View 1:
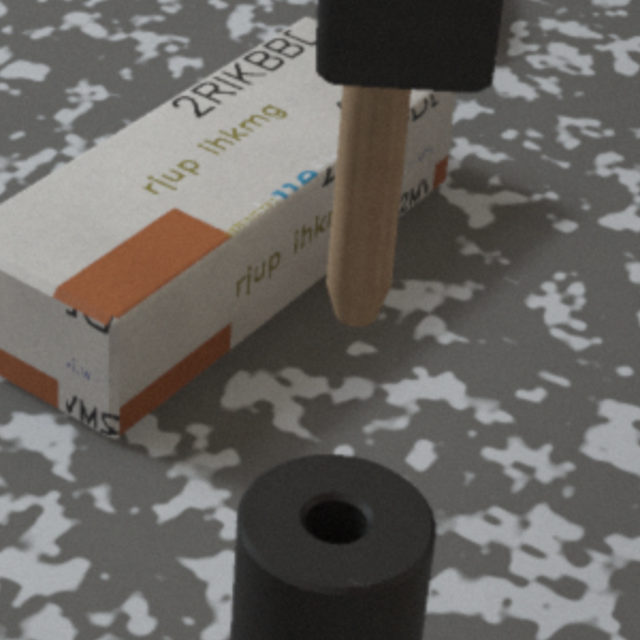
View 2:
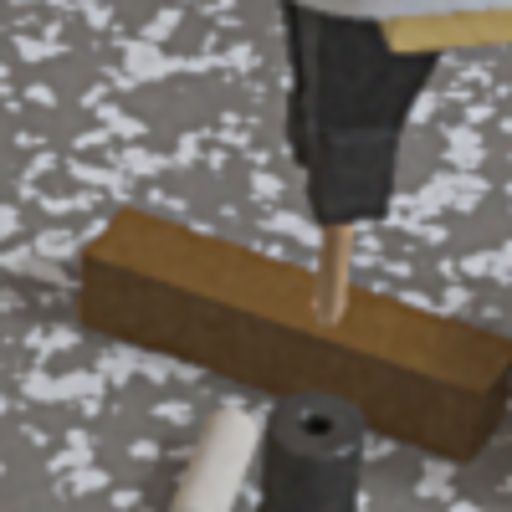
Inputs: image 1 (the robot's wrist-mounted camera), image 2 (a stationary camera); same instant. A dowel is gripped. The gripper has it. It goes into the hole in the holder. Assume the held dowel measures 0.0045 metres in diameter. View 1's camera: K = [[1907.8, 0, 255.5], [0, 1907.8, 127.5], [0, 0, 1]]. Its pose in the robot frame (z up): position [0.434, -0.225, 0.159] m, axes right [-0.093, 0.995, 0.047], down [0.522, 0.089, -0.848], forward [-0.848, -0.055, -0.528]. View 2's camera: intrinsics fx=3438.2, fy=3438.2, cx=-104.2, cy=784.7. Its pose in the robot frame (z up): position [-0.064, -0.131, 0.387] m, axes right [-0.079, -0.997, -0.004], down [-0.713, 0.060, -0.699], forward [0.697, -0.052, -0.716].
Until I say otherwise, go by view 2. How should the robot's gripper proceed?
It's lined up and straight, so slide it straight in.
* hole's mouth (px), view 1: [336, 517]
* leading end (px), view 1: [355, 313]
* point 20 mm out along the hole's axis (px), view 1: [356, 307]
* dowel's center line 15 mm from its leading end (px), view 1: [372, 133]
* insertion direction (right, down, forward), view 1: [-0.05, 0.85, 0.53]
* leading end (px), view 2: [327, 319]
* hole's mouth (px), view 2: [316, 423]
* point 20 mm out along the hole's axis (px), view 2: [327, 316]
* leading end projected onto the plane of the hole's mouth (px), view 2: [316, 423]
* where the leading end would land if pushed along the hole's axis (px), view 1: [336, 517]
